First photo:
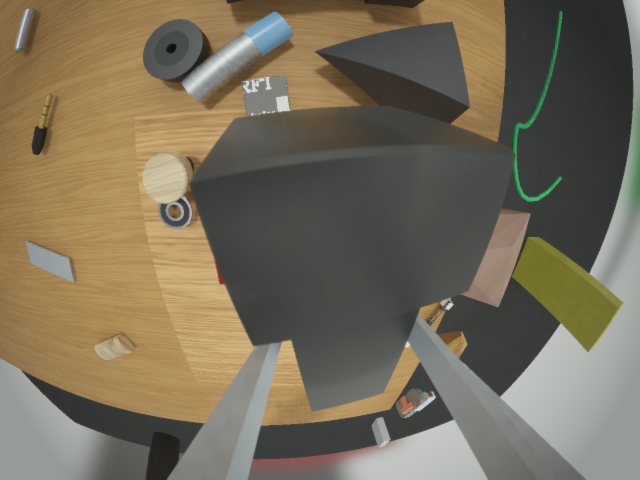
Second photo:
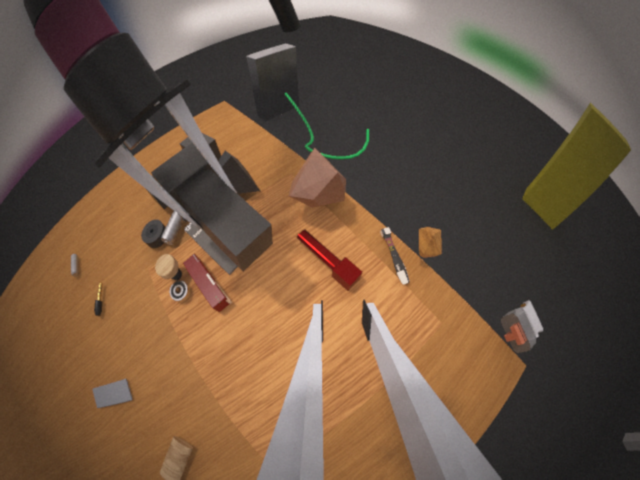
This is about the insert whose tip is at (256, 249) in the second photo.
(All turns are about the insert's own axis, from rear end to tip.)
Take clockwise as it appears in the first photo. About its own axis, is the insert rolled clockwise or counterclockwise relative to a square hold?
counterclockwise
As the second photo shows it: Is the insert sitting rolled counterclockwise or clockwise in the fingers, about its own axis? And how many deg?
12.6° clockwise
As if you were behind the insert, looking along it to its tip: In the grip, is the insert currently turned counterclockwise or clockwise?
counterclockwise
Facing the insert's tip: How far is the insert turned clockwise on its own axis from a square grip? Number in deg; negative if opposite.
12.6
